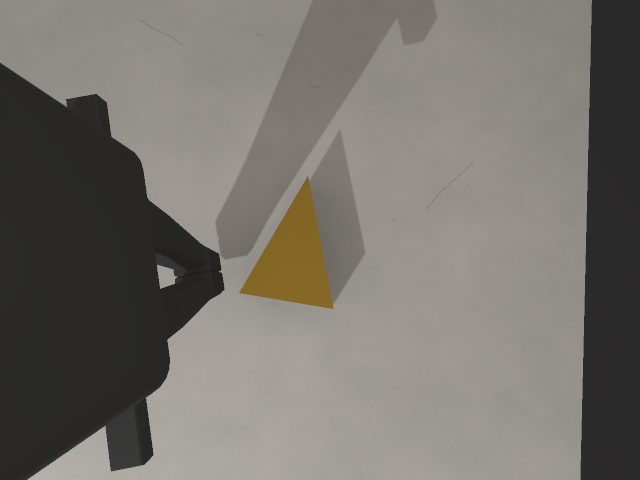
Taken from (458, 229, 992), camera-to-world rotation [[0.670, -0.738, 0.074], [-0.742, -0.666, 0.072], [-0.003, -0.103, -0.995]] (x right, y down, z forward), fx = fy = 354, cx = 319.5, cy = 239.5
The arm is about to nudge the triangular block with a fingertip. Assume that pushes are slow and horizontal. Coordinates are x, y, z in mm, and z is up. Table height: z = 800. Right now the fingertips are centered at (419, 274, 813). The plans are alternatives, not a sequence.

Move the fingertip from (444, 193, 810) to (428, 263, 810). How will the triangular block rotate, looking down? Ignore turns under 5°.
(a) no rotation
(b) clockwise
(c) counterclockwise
b

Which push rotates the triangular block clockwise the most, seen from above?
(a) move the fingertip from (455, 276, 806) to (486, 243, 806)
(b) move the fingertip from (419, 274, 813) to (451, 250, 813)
(a)

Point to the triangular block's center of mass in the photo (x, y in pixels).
(294, 259)

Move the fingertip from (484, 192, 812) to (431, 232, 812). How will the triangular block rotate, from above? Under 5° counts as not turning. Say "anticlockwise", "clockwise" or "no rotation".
clockwise

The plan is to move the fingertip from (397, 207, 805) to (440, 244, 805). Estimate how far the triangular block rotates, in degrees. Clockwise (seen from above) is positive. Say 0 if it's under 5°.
14
